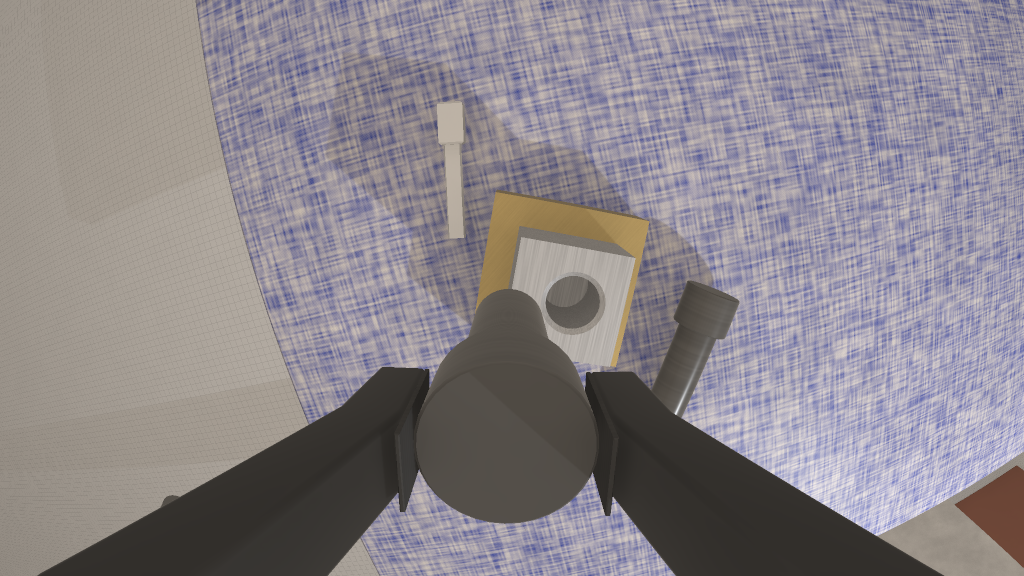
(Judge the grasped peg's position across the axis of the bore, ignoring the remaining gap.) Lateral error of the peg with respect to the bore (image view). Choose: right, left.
Left
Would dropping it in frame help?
Yes
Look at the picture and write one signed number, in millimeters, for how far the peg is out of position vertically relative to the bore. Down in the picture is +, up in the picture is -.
-6 mm
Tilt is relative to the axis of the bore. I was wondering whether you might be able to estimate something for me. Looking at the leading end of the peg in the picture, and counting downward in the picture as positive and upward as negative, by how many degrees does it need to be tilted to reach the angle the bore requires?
-3°
